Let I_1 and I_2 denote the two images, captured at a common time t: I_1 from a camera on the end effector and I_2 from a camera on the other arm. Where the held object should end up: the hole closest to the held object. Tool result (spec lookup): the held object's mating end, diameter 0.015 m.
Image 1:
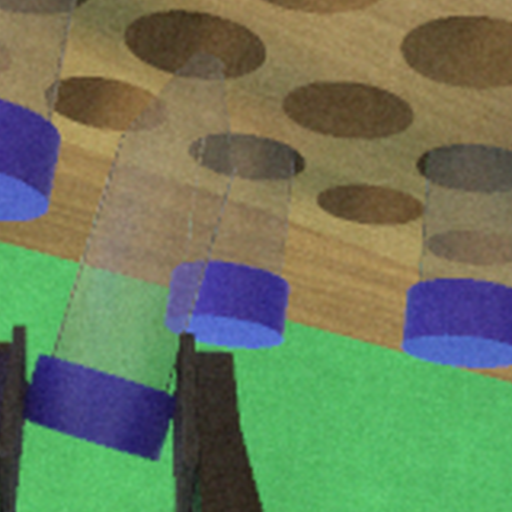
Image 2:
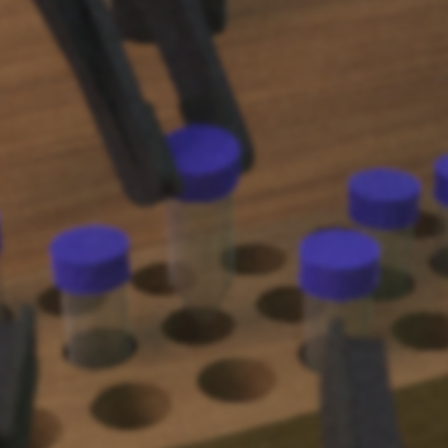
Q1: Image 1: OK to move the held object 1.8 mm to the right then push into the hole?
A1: No. That move goes the wrong way. Swing the held object's tail end 8° to the right and 8° nearer to the camera, pivoting on its leading end. Shift the held object 1.8 mm to the left. Then guide it straight in.
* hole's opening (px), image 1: (194, 46)
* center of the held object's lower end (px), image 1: (207, 58)
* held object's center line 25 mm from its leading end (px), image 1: (150, 240)
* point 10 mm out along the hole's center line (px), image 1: (184, 116)
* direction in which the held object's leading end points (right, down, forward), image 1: [0.30, -0.95, 0.09]
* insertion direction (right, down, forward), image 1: [0.17, -0.96, 0.24]
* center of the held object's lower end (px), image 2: (202, 317)
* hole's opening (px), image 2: (198, 325)
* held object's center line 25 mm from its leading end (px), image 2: (200, 239)
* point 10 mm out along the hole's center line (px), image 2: (196, 290)
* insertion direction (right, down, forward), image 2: [0.06, 0.86, 0.50]
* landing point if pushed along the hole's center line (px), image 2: (203, 322)
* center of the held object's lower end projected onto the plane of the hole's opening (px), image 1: (208, 48)
